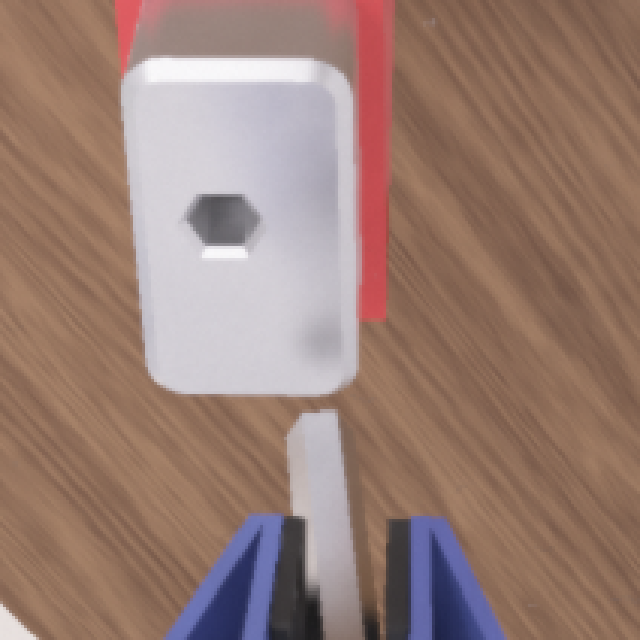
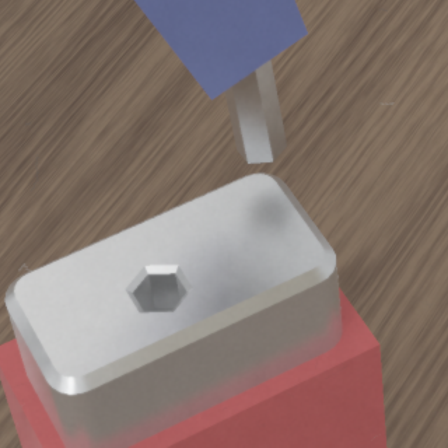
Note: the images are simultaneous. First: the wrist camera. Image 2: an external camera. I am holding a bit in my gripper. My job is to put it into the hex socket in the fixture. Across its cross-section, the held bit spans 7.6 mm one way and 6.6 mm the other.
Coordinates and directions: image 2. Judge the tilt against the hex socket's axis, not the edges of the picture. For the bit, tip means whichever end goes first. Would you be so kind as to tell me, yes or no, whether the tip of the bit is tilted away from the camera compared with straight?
No
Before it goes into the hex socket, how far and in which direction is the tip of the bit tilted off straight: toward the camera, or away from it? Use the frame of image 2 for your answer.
7° toward the camera
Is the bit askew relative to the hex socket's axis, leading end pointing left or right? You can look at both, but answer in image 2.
right
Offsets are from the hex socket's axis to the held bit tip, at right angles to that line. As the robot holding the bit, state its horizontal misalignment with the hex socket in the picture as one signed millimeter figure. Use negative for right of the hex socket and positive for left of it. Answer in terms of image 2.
-18.4 mm
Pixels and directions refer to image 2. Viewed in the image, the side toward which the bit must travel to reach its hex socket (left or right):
Left
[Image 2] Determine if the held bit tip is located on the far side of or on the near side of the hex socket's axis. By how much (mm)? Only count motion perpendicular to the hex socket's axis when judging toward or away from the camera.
far side, 17.3 mm
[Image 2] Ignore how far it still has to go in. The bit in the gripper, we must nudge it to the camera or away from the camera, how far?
To the camera, 17.3 mm.
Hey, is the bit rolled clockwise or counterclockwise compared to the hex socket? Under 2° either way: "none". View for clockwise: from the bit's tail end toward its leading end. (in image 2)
none
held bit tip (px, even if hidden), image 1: [319, 431]
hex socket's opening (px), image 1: [222, 226]
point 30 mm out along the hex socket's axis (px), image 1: [193, 421]
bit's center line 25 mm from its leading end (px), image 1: [339, 606]
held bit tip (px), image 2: [262, 150]
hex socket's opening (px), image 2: [159, 288]
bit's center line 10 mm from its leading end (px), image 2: [252, 99]
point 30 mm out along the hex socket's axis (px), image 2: [131, 151]
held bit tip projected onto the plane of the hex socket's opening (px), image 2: [266, 181]
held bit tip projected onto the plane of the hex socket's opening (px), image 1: [322, 387]
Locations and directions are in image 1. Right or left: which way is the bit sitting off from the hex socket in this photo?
right
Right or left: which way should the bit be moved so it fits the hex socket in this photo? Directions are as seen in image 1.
left
